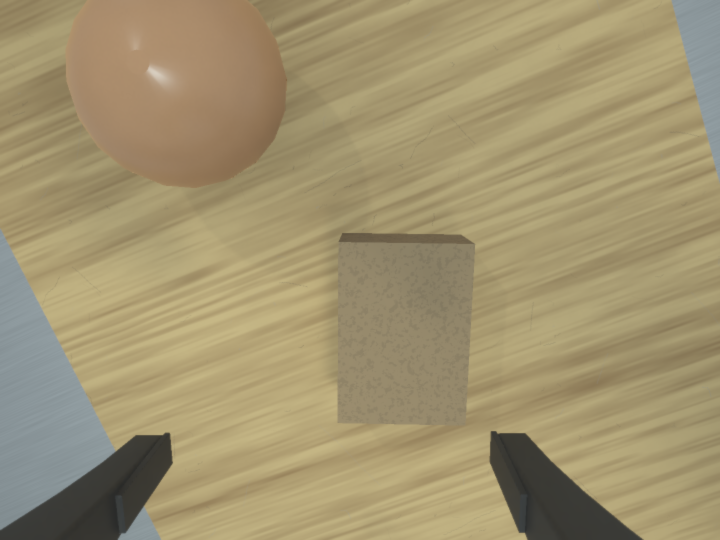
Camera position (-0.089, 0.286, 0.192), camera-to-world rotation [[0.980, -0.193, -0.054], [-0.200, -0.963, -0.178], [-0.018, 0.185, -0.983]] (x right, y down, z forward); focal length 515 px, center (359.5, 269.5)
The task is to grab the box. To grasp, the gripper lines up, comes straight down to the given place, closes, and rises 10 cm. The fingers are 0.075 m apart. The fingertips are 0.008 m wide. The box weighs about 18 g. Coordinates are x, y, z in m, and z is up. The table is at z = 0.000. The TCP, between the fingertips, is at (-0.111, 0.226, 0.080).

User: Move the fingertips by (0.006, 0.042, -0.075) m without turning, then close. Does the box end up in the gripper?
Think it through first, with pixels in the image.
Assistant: Open fingertips: (233, 233) and (439, 230)
Their height above the table: 0.005 m
Way in: a finger hits the box at (452, 243).
Answer: No.

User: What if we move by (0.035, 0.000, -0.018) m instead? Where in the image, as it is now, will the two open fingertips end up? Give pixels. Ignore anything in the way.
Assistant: (321, 390) and (603, 389)
